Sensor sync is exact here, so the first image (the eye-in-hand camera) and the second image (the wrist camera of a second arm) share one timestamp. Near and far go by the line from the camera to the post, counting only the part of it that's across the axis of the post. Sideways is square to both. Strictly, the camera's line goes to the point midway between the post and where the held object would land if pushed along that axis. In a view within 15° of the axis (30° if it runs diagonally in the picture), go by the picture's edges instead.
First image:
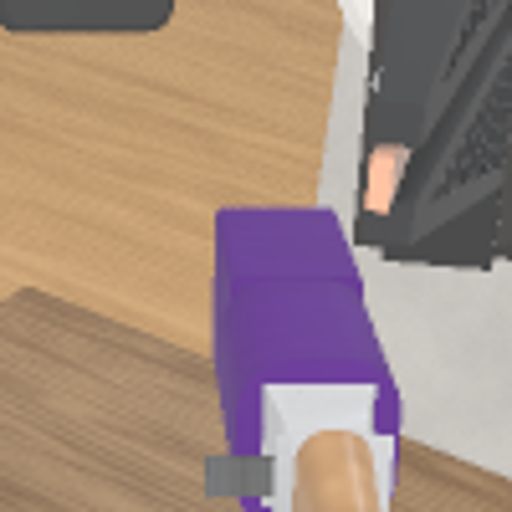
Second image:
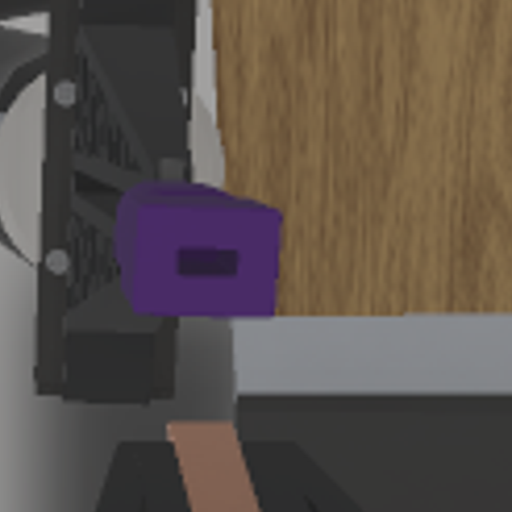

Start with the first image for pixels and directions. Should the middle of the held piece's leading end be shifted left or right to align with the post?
Right
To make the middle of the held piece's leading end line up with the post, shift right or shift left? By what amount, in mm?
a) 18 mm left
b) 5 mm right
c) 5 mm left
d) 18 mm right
b
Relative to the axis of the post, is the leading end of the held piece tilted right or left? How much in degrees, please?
13 deg left
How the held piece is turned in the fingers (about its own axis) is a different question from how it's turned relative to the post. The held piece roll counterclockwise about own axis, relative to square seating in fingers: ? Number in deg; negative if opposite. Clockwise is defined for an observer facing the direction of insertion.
0
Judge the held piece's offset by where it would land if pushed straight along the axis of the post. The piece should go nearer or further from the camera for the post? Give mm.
Nearer, 5 mm.
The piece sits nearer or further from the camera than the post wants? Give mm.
Further, 5 mm.
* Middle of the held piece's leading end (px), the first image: [272, 282]
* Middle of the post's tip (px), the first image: [379, 184]
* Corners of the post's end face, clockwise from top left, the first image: [370, 155], [394, 157], [388, 212], [365, 210]
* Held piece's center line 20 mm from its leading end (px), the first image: [293, 358]
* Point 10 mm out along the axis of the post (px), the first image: [369, 209]
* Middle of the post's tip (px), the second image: [199, 435]
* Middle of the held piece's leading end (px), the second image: [207, 262]
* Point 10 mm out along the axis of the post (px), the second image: [187, 390]
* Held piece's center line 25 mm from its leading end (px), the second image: [183, 242]
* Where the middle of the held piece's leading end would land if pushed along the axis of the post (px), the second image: [242, 361]
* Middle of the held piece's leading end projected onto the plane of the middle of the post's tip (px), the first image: [309, 209]
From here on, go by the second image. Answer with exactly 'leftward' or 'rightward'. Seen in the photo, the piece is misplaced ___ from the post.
rightward
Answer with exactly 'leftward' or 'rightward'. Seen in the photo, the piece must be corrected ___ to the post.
leftward
